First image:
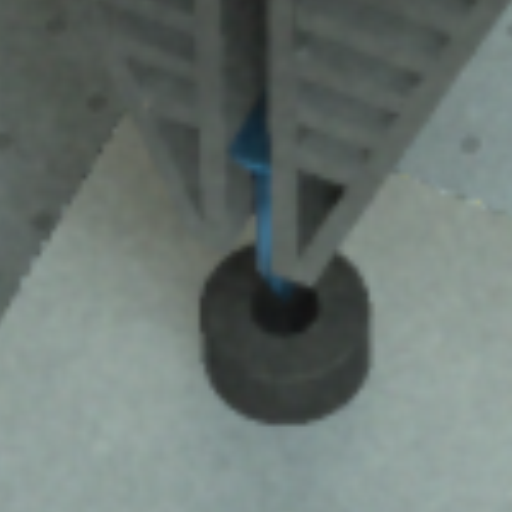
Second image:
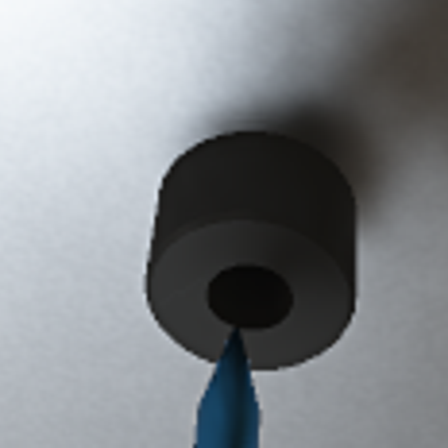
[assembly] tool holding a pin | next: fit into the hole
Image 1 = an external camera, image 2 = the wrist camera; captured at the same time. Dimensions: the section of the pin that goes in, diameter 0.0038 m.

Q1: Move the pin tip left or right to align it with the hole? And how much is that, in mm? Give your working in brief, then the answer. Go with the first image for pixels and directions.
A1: Leading end at (284, 301), hole at (284, 306)
Gap along the axis ≈ 2.2 mm
Pushed straight in, it lands at (285, 315)
Its miss has a component of 0.3 px right
Scale that way ≈ 12.25 px/mm
Offset = 0.3 / 12.25 = 0.0 mm
Answer: 0.0 mm
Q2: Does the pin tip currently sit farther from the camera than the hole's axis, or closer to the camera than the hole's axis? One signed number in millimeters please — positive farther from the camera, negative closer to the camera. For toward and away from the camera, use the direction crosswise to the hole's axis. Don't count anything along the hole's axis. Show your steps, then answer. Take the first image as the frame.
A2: The first image: leading end at (284, 301), hole at (284, 306)
The second image: leading end at (236, 331), hole at (249, 297)
Let g be the gap along the axis, d the offset away from the first image's camera, and s the offset to the right in the first image
s ≈ 0.0 mm
In the first image it looks 0.4 mm out along the axis: 0.52 g + 0.85 d = 0.4
In the second image it looks 2.0 mm out along the axis: 0.75 g - 0.36 d + 0.56 s = 2.0
Solving: g = 2.2 mm, d = -0.9 mm
Answer: -0.9
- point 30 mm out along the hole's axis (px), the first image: (271, 99)
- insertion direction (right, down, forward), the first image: [0.01, 0.49, 0.87]
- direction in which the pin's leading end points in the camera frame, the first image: [0.01, 0.49, 0.87]
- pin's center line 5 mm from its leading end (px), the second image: (230, 401)
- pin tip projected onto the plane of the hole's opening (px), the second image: (238, 302)
